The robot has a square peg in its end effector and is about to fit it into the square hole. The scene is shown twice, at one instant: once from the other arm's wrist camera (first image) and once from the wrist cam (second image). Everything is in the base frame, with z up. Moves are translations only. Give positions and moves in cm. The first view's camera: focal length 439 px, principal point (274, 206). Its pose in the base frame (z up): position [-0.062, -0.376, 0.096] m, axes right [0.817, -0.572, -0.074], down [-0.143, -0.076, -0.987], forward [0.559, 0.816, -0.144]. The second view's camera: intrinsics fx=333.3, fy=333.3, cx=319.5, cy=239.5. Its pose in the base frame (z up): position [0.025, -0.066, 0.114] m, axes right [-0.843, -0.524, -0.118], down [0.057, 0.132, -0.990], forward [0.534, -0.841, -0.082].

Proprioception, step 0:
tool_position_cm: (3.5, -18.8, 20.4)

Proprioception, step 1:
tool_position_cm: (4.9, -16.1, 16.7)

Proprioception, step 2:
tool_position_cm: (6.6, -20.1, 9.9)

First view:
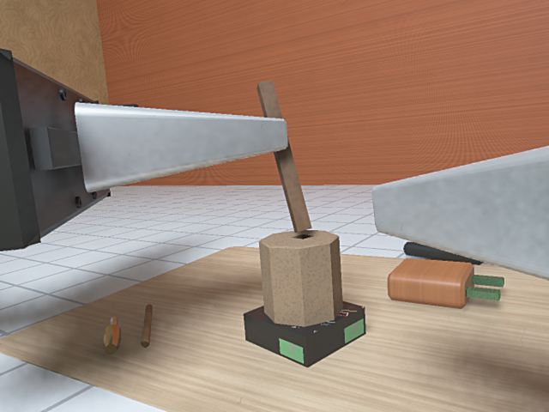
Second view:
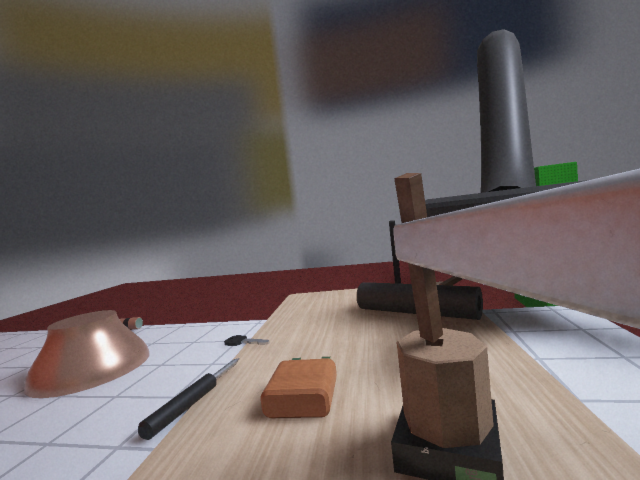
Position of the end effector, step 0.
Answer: (3.5, -18.8, 20.4)
